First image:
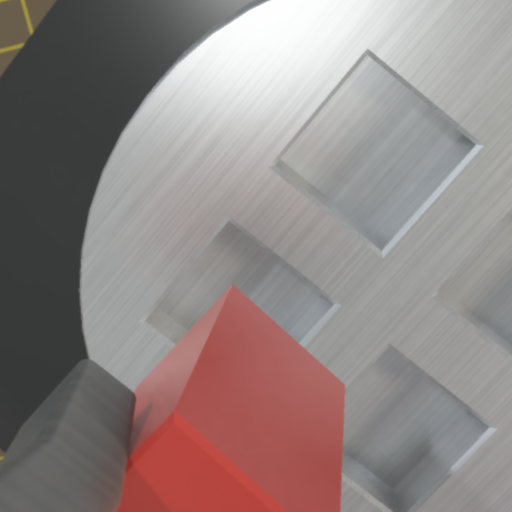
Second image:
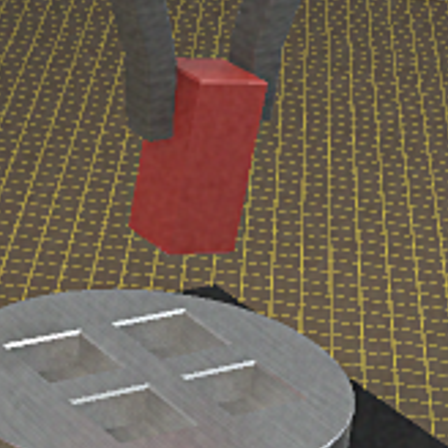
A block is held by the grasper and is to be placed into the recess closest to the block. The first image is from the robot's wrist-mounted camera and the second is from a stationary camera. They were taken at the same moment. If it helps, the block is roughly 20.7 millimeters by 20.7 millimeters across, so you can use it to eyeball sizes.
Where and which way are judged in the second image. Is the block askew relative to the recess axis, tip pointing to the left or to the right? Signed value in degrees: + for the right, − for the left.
-4
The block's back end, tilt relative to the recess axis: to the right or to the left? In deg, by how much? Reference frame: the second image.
Right, 4 degrees
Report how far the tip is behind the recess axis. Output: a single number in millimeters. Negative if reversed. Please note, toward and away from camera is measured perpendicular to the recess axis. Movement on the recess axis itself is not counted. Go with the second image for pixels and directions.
-0.4
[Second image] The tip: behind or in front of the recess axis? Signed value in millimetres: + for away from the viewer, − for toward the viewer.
-0.4
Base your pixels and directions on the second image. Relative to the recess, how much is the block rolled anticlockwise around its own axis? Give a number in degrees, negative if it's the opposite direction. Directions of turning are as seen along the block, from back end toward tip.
-2
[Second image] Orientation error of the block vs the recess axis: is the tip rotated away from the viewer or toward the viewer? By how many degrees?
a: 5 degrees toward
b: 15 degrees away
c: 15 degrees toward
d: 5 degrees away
a
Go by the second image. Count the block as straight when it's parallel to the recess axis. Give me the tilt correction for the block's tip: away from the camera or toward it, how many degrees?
Away from the camera, 5°
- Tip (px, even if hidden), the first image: (239, 383)
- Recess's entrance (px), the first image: (238, 314)
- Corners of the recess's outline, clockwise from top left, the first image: (228, 221), (334, 305), (248, 402), (144, 322)
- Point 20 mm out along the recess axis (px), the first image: (236, 360)
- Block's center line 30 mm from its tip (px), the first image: (208, 480)
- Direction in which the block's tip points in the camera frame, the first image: [0.17, -0.19, 0.97]
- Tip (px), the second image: (180, 241)
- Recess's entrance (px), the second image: (172, 333)
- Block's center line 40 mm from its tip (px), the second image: (207, 93)
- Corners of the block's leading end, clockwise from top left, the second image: (131, 229), (191, 227), (229, 253), (169, 255)
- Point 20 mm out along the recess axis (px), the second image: (179, 266)
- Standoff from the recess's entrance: 27.2 mm
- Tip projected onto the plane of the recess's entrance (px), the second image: (170, 333)
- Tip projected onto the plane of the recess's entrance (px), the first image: (241, 316)
